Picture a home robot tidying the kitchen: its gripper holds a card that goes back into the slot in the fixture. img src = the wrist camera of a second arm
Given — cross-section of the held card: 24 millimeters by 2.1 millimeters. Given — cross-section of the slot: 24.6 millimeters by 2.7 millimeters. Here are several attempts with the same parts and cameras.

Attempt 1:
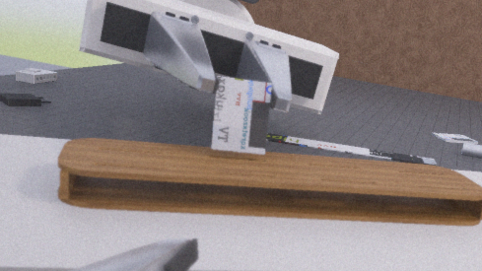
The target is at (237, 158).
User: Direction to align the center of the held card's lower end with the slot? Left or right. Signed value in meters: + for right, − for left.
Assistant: 0.0000

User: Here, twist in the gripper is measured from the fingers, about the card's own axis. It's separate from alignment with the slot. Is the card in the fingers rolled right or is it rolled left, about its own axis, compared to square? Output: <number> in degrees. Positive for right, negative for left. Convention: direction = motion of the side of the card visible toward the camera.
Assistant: -2

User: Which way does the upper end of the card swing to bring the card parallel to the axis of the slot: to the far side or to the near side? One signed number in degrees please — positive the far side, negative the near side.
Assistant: -10

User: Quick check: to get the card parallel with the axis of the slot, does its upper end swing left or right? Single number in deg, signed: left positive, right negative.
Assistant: 0

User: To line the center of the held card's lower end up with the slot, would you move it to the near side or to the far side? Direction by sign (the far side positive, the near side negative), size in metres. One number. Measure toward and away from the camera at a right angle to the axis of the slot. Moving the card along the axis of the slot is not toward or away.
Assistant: +0.0001
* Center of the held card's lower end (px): (238, 151)
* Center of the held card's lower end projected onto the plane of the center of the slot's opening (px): (237, 158)
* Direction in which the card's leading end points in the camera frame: [-0.12, 0.97, 0.19]

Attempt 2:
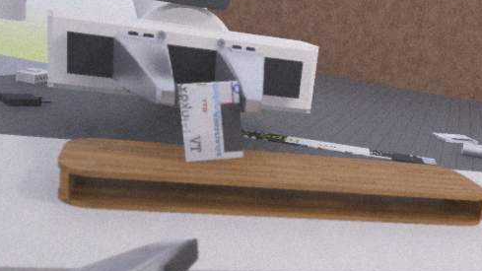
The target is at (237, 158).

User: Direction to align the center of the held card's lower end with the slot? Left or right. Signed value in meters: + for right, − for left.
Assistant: +0.0098

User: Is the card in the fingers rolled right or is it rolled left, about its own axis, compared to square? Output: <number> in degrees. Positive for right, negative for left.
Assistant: 0

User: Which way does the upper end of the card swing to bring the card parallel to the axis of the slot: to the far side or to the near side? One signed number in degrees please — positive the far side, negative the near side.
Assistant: +1

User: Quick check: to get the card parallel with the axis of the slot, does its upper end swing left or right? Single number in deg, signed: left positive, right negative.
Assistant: -9

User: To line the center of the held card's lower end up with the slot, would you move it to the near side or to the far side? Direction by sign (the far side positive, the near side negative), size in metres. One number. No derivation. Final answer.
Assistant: +0.0148
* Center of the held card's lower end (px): (214, 159)
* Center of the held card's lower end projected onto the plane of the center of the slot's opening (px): (214, 164)
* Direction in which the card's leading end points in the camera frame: [0.01, 0.92, 0.38]

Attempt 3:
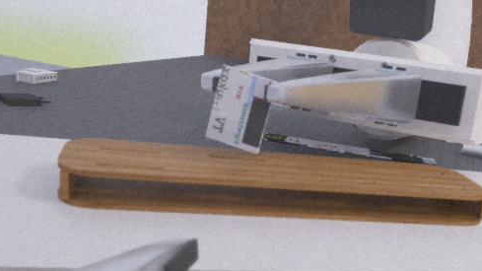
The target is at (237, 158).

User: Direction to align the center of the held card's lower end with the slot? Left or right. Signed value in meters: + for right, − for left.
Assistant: +0.0031

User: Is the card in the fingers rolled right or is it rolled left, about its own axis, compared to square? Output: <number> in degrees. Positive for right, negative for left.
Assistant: +17

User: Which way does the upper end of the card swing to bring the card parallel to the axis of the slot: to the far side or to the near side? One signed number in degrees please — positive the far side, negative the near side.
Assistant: 0

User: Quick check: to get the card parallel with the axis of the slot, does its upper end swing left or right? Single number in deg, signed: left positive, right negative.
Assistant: +9

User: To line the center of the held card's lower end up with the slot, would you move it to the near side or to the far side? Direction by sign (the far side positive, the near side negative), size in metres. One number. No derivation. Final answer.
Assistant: +0.0079
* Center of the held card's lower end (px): (231, 145)
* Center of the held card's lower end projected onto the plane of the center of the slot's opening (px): (230, 162)
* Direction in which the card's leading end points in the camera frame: [-0.30, 0.90, 0.31]

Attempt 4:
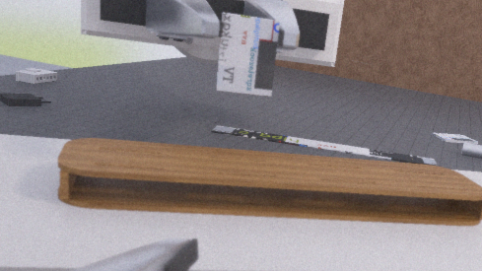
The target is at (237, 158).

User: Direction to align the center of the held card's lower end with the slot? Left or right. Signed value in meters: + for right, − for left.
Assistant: 0.0000

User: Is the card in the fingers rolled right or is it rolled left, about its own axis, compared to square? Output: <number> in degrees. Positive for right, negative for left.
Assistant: 0

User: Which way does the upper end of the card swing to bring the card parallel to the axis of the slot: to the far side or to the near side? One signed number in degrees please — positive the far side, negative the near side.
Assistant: 0

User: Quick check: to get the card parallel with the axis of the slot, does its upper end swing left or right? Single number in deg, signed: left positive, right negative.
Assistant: 0

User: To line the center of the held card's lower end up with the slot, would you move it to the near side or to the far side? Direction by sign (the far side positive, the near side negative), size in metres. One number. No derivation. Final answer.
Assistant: 0.0000
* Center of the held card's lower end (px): (243, 93)
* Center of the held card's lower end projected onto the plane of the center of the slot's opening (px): (237, 158)
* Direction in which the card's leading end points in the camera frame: [-0.15, 0.93, 0.34]
